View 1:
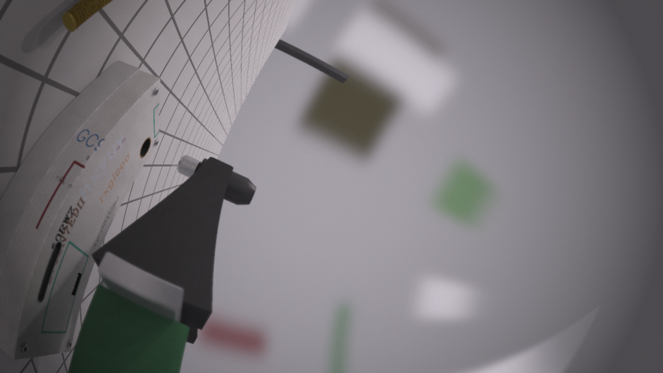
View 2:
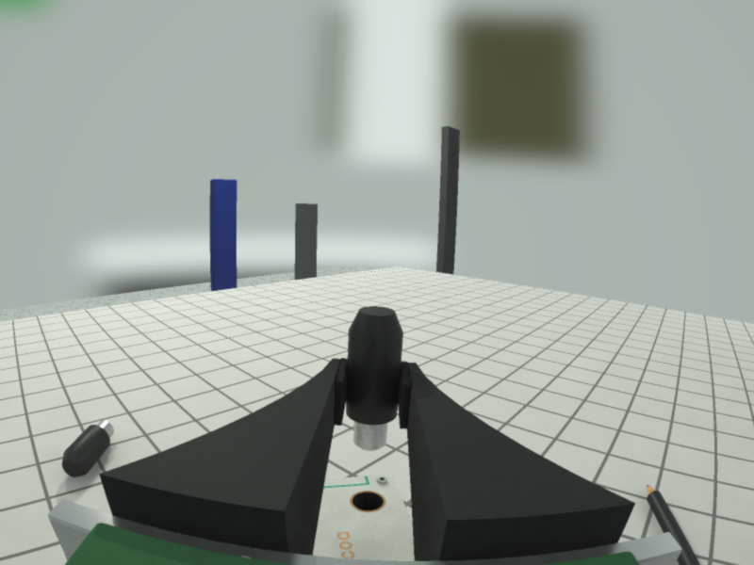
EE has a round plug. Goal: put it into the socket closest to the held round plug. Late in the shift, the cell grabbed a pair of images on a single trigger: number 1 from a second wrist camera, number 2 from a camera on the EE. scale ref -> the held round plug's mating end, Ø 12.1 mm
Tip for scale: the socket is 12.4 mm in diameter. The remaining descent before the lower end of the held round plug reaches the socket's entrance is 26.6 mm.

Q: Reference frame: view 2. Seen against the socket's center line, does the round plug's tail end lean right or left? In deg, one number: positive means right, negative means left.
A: 1
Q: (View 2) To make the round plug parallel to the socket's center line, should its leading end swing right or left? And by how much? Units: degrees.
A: Right, 1°
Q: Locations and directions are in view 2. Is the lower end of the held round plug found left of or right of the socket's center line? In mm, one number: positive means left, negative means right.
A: -0.1
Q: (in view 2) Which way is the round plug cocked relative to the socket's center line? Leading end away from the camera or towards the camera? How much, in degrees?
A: Away, 1°
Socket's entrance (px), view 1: [145, 147]
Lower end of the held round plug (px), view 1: [180, 162]
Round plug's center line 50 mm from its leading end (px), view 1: [250, 195]
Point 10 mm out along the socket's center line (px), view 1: [157, 153]
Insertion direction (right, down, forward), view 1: [-0.86, -0.38, -0.36]
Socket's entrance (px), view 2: [367, 501]
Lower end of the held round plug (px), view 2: [369, 444]
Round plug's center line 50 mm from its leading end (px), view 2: [376, 315]
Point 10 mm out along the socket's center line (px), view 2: [368, 481]
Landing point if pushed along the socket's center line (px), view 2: [368, 499]
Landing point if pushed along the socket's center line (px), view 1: [146, 146]
